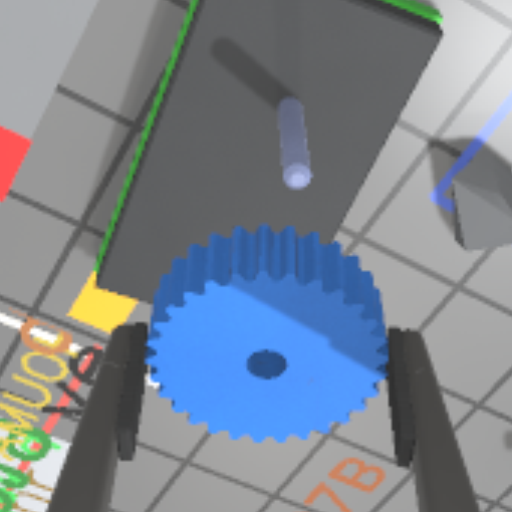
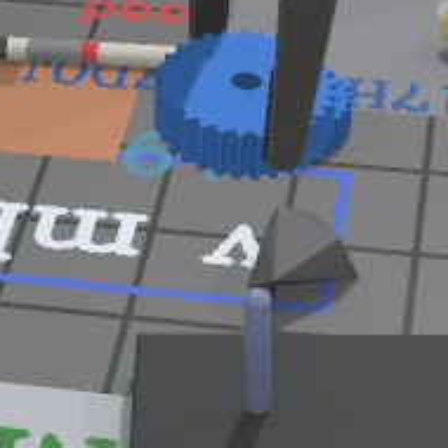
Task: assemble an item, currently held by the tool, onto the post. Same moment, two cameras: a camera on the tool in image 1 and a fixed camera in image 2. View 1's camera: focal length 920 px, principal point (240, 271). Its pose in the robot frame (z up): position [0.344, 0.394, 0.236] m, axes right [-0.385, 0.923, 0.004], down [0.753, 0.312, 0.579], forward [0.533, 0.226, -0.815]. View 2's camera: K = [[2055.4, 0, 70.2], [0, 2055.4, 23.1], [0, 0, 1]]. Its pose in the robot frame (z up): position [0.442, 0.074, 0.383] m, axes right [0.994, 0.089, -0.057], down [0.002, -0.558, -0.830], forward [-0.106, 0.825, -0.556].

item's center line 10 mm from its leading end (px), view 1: (266, 357)
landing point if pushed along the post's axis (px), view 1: (260, 154)
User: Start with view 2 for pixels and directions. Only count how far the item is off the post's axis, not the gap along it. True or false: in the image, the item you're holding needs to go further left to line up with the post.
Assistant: False
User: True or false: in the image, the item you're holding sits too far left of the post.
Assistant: True
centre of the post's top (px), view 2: (257, 292)
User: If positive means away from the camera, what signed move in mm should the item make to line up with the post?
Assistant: +10.3 mm
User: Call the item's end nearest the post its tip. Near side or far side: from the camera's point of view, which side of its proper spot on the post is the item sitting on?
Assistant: Near side
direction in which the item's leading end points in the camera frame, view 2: [-0.03, 0.82, 0.57]
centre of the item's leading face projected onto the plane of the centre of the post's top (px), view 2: (245, 321)
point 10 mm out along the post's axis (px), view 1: (300, 202)
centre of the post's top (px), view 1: (297, 179)
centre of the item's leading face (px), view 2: (242, 124)
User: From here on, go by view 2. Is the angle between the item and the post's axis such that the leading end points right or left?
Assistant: left
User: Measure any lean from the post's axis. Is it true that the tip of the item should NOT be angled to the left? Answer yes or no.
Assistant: yes
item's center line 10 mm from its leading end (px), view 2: (246, 87)
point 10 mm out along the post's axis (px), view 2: (256, 260)
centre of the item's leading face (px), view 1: (267, 315)
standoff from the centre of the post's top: 57.7 mm
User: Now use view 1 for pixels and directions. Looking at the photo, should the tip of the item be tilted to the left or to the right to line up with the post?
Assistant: To the left.
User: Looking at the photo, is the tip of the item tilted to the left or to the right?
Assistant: To the right.
